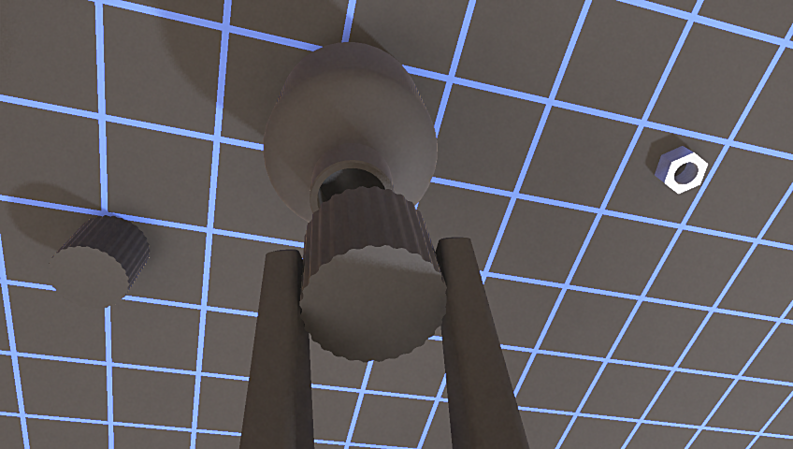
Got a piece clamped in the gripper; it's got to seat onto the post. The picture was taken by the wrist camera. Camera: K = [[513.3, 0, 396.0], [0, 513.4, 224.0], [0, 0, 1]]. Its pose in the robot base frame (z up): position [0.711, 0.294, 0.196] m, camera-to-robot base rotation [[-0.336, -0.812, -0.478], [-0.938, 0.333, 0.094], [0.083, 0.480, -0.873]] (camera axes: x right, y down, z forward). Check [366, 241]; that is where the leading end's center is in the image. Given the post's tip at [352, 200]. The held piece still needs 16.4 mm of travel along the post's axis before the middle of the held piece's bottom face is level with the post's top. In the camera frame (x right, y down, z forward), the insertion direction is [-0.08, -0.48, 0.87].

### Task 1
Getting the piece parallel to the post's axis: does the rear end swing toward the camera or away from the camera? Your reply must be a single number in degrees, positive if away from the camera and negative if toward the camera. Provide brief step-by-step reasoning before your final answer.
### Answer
Leading end at [366, 241]
20 mm back along its center line: [373, 294]
If it were straight, that would be at [370, 292]
The difference has a component of 2.2 px away from the camera
At about 4.02 px/mm, that's 2.2 / 4.02 = 0.5 mm
Its rear end leans asin(0.5 / 20) = 1° that way, so its leading end points toward the camera
=> -1
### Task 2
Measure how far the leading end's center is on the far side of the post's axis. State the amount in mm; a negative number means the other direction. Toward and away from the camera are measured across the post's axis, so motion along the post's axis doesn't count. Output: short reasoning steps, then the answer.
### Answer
Leading end at [366, 241], post at [352, 200]
Gap along the axis ≈ 16.4 mm
Pushed straight on, it lands at [364, 209]
Its miss has a component of 9.6 px away from the camera
Scale that way ≈ 3.41 px/mm
Offset = 9.6 / 3.41 = 2.8 mm
=> +2.8
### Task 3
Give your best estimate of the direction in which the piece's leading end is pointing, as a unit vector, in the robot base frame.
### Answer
[0.04, 0.02, -1.00]
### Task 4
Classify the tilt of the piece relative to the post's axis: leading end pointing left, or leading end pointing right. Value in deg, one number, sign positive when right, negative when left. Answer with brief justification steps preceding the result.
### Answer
Leading end at [366, 241]
20 mm back along its center line: [373, 294]
If it were straight, that would be at [370, 292]
The difference has a component of 3.3 px right
At about 4.95 px/mm, that's 3.3 / 4.95 = 0.7 mm
Its rear end leans asin(0.7 / 20) = 2° that way, so its leading end points left
=> -2
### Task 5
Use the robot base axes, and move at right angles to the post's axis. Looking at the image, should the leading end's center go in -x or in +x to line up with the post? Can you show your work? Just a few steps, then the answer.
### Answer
Move right ≈ -3.1 mm, along [-0.34, -0.94, 0.00]
Move away from the camera ≈ -2.8 mm, along [-0.94, 0.34, 0.00]
x: -3.1 × -0.34 + -2.8 × -0.94 = 3.7 mm
=> +x
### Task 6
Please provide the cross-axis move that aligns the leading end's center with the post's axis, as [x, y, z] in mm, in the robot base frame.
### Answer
[3.7, 2.0, 0.0]
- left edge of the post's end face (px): [311, 202]
